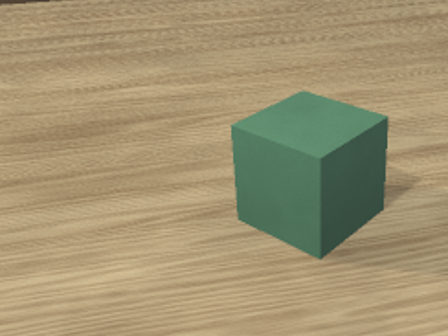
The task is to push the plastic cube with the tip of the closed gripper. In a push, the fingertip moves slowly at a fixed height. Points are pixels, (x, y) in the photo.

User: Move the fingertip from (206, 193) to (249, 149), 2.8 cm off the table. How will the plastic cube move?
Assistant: It slides, and turns clockwise by about 40° (seen from above).
